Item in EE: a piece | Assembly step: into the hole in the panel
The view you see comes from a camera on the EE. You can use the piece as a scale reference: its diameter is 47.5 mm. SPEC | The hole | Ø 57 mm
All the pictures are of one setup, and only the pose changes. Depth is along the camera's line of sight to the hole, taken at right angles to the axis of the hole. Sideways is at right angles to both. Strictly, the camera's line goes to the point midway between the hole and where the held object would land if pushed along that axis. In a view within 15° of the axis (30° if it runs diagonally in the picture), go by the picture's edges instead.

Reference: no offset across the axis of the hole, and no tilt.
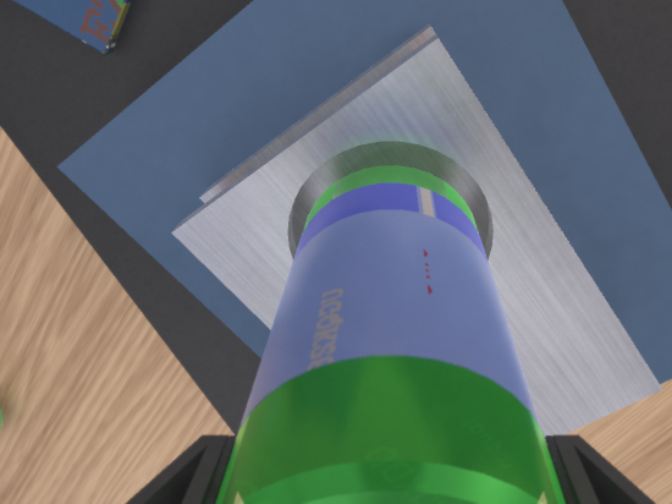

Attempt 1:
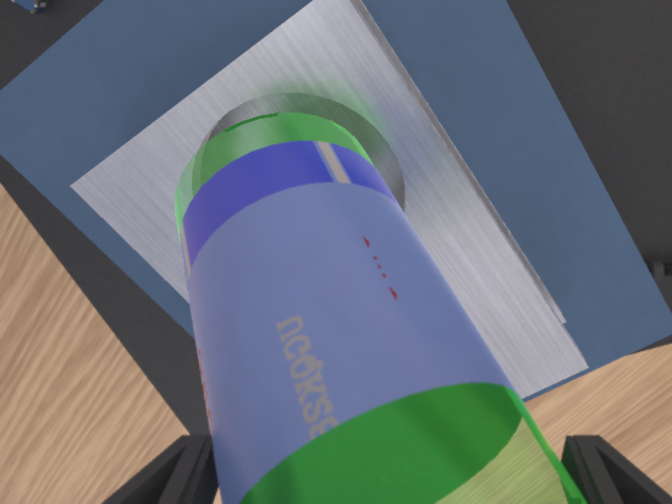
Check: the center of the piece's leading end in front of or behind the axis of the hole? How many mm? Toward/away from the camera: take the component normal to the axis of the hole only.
4 mm in front
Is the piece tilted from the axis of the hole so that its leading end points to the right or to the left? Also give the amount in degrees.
27 deg left
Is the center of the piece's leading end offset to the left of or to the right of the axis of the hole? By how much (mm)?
6 mm left
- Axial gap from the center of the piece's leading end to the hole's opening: 10 mm

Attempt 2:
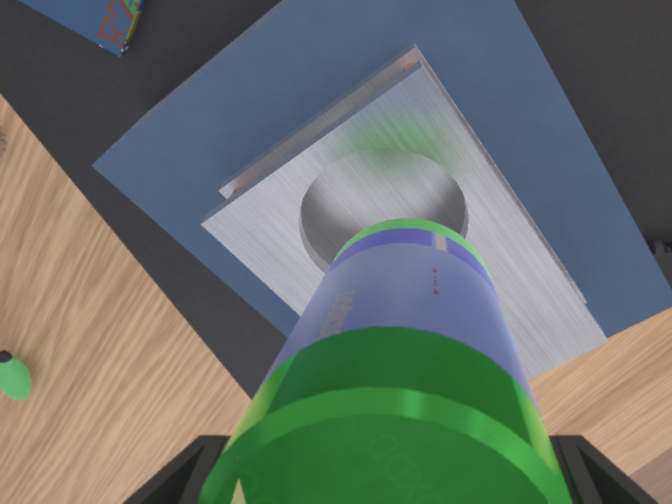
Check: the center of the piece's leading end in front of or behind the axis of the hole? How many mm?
3 mm behind
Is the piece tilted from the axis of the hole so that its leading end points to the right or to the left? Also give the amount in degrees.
5 deg right
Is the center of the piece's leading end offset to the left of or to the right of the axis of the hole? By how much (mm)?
6 mm right
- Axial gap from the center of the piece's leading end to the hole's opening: 34 mm

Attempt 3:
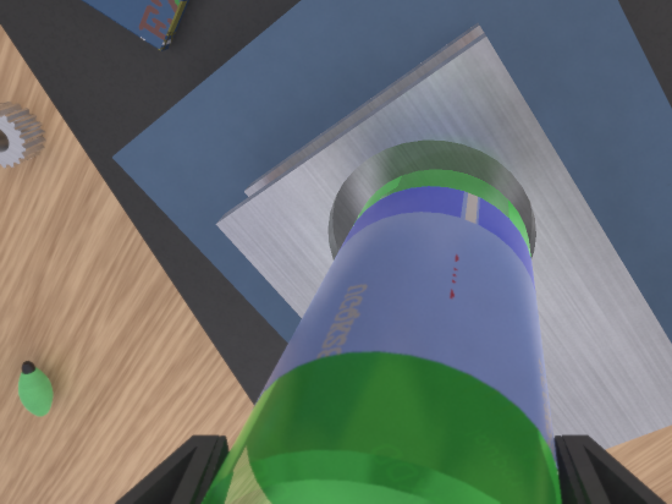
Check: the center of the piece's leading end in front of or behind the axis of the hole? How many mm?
2 mm behind
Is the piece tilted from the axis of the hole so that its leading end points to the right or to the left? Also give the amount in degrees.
5 deg right
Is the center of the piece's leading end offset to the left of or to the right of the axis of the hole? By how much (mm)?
3 mm right
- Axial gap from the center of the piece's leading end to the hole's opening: 2 mm

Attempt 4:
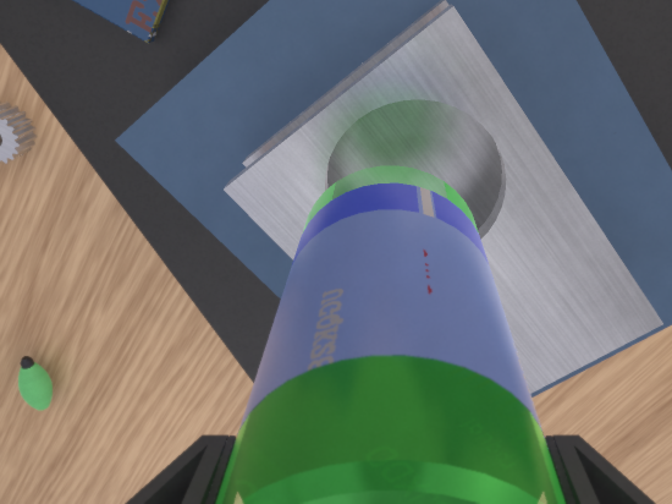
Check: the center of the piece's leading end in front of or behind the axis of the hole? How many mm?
4 mm behind
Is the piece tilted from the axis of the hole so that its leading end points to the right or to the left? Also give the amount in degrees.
0 deg
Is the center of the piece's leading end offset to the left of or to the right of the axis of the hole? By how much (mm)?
8 mm left
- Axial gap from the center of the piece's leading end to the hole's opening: 27 mm

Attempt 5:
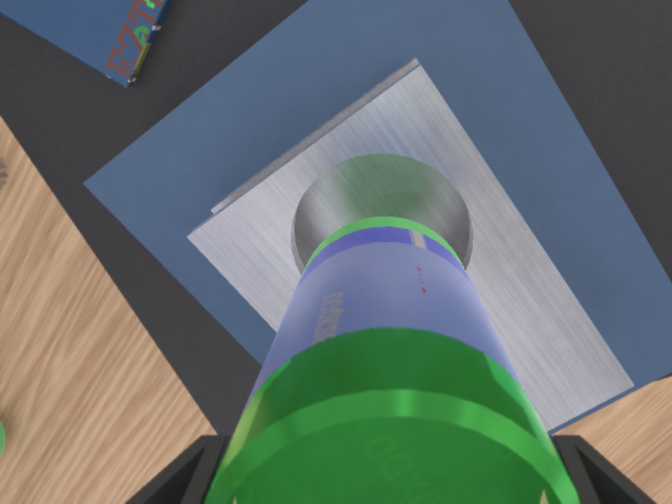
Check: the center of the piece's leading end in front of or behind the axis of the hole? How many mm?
8 mm behind
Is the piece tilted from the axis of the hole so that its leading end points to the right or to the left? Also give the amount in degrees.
1 deg left
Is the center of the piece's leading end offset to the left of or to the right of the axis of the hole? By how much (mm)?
1 mm right
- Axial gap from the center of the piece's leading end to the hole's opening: 19 mm
